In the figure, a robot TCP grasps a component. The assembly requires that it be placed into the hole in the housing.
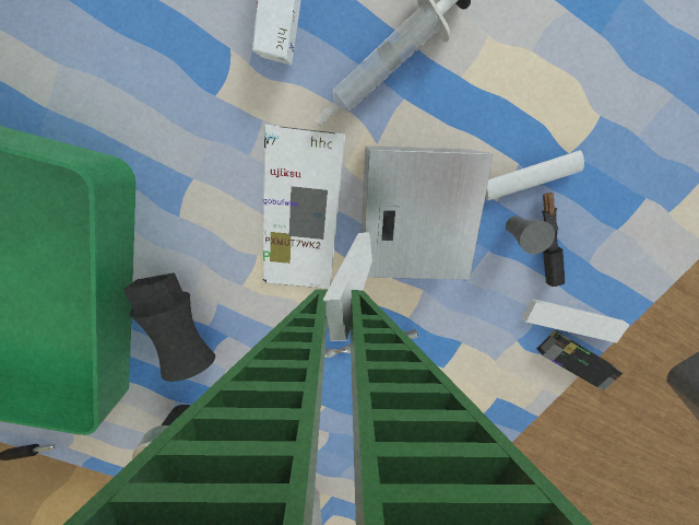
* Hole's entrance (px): [388, 225]
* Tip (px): [365, 246]
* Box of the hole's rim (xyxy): [381, 210, 395, 240]
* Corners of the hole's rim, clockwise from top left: [383, 210], [395, 210], [392, 240], [381, 240]
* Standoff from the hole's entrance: 1.9 mm
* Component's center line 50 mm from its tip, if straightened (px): [373, 288]
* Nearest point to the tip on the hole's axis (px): [388, 226]

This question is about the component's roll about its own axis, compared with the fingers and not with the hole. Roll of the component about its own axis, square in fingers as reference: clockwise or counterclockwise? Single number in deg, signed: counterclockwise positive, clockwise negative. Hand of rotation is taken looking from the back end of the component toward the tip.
+9.3

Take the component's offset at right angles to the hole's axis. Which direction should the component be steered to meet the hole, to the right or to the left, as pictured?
It should be steered to the right.

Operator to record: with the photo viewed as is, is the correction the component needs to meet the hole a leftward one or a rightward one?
Rightward

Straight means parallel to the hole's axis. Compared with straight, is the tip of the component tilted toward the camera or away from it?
The tip is tilted 3.7° away from the camera.

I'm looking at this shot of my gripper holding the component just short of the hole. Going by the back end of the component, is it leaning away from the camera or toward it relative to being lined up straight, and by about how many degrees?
Toward the camera, 3.7°

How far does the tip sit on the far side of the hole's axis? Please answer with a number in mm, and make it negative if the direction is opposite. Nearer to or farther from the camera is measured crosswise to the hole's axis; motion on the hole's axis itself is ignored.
+7.1

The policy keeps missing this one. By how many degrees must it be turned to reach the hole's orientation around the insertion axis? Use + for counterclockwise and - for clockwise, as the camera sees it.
-9.3°

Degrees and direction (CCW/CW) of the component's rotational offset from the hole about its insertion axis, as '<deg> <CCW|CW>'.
9.3 CCW
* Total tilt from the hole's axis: 11.5°
